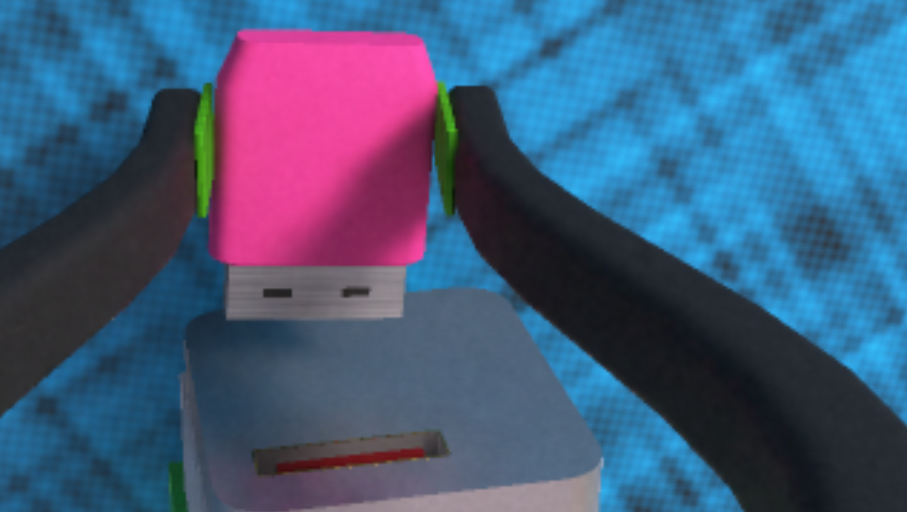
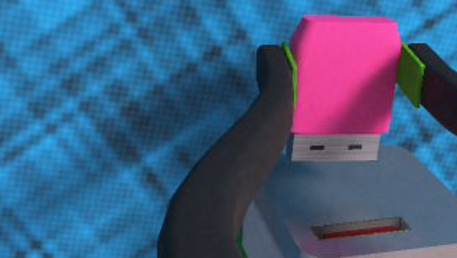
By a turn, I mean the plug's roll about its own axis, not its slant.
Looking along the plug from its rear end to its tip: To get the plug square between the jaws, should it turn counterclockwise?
No
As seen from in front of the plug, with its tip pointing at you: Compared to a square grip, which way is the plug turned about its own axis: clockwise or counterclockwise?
Clockwise
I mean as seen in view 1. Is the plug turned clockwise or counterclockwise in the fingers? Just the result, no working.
Counterclockwise
